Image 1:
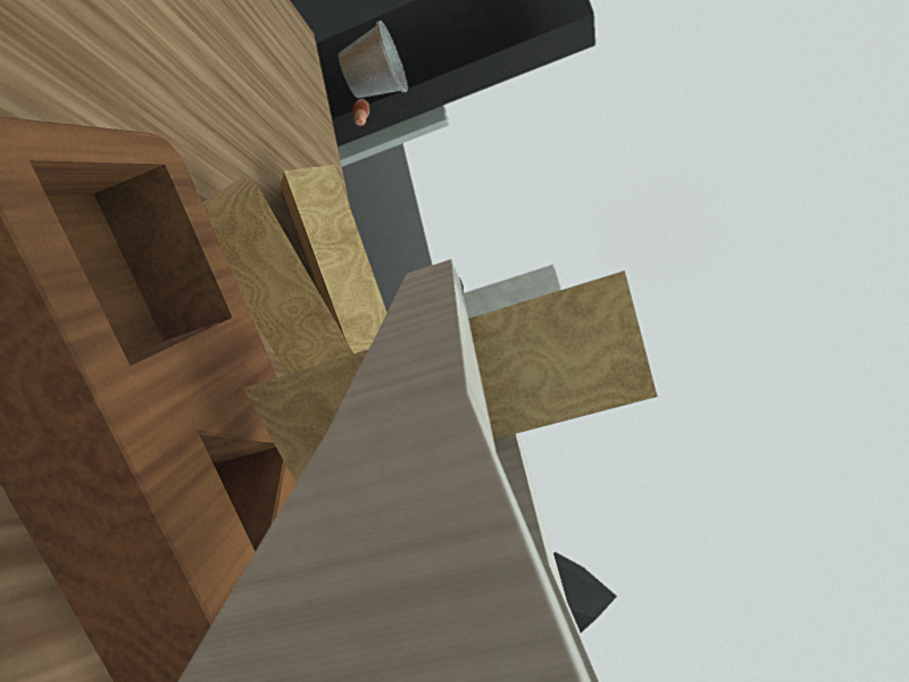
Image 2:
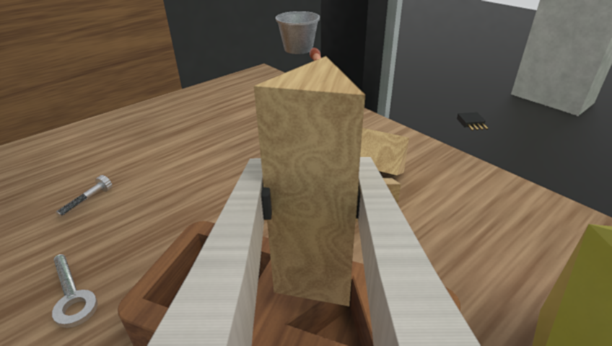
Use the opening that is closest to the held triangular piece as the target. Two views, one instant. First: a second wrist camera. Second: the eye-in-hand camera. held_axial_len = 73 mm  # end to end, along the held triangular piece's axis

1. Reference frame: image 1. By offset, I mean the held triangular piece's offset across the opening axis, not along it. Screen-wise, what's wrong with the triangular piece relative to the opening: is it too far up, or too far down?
It's too far up on the screen.

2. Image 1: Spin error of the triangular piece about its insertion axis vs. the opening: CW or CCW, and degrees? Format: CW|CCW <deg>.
CCW 8

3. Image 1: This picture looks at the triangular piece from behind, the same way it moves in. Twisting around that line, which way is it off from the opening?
Counterclockwise.

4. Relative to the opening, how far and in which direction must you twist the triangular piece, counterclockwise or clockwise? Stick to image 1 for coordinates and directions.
Twist it 8° clockwise.
